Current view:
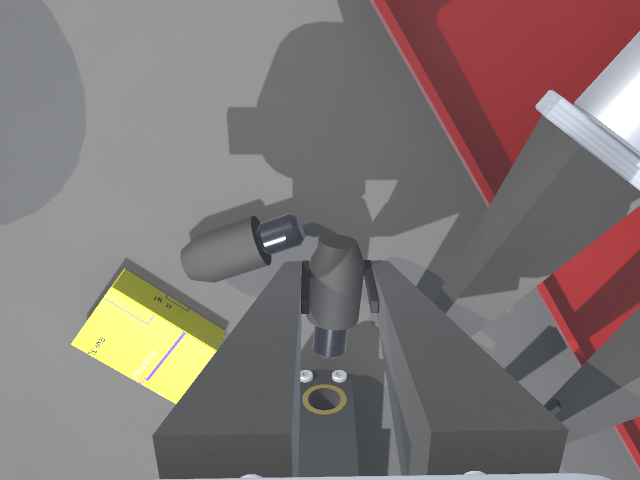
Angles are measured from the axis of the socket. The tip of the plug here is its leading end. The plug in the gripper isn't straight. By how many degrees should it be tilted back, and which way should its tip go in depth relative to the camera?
1.7°, tip away from the camera
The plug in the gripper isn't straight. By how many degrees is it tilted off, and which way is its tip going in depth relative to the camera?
1.7°, tip toward the camera
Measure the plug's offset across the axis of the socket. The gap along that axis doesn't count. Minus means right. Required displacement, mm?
1.5 mm
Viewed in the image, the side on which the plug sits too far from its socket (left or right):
Right
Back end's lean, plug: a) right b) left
a
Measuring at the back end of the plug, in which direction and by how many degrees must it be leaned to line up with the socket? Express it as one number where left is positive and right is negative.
+4.7°
